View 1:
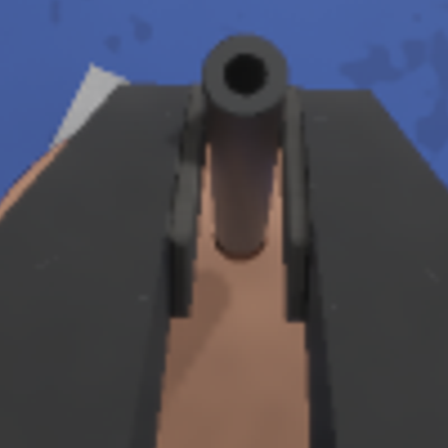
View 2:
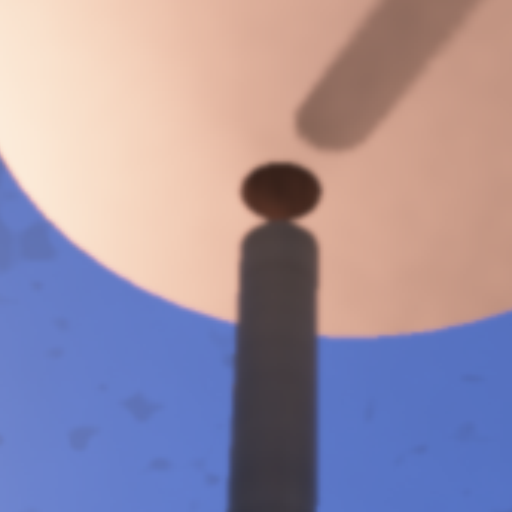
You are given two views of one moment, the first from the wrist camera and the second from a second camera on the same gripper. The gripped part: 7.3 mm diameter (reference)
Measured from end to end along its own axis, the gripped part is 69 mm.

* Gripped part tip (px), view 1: (240, 228)
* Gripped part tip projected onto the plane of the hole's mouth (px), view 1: (240, 237)
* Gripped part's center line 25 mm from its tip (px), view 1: (241, 190)
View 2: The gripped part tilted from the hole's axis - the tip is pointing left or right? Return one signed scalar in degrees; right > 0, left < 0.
0
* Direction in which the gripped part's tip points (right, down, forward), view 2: [0.04, -0.81, 0.59]
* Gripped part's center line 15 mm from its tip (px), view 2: (275, 376)
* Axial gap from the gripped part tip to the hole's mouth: 8 mm
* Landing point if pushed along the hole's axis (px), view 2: (281, 190)
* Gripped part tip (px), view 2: (279, 249)
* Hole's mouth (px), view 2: (281, 192)
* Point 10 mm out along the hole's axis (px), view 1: (240, 224)
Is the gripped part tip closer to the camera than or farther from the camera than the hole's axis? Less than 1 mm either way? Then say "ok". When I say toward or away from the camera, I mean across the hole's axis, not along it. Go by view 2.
ok
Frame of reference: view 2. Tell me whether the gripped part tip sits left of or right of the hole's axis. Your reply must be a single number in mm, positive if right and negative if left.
0
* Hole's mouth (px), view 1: (240, 236)
